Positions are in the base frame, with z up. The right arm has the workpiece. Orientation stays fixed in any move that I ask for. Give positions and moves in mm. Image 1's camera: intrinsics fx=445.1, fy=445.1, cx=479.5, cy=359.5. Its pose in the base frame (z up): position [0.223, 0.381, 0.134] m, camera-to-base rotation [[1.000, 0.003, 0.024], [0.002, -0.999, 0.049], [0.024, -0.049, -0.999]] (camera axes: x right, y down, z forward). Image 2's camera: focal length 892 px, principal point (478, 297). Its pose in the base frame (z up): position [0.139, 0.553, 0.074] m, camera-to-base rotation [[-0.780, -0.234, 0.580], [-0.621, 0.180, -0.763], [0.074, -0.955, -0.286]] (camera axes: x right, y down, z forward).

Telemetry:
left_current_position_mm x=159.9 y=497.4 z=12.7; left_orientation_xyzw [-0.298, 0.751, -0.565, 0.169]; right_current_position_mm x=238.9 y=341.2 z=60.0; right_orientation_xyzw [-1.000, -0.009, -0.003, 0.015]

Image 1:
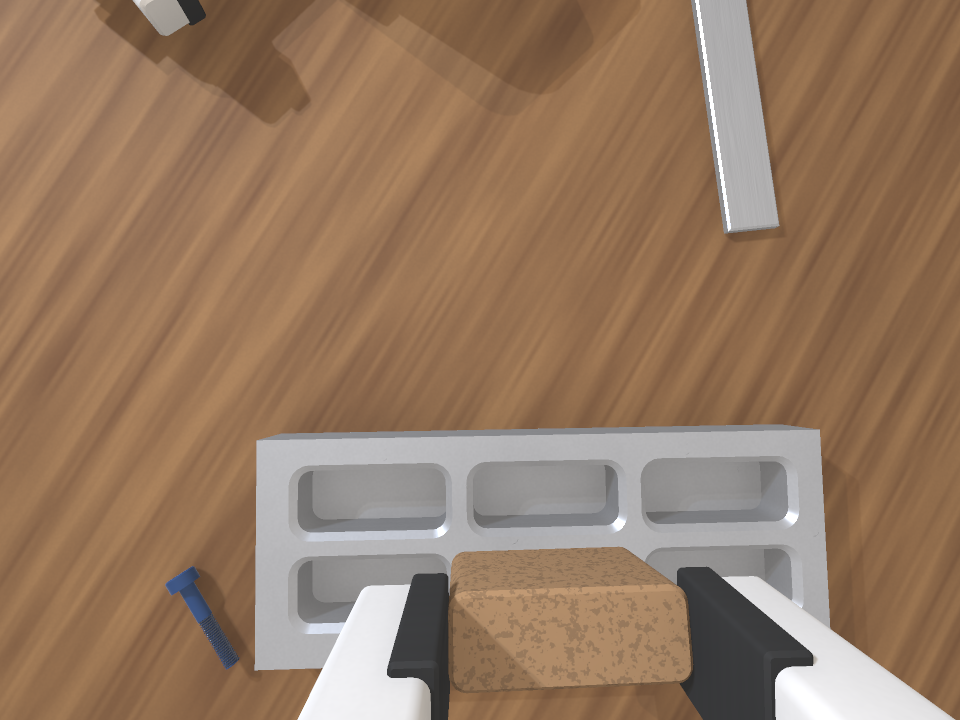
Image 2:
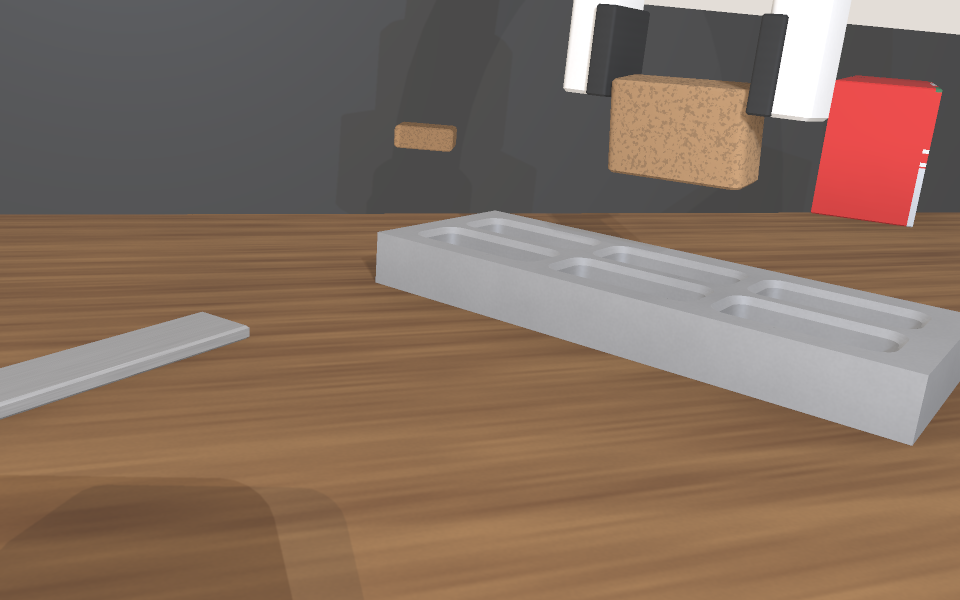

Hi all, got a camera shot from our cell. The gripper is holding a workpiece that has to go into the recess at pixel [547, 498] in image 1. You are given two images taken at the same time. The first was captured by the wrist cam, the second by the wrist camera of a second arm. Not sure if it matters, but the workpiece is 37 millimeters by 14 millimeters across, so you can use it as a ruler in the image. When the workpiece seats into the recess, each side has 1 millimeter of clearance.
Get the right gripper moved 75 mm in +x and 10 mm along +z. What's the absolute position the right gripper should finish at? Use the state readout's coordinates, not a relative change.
x=313.9 y=341.2 z=70.0

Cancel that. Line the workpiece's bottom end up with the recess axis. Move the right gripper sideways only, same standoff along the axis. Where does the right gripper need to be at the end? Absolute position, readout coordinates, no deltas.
x=244.5 y=351.6 z=60.0
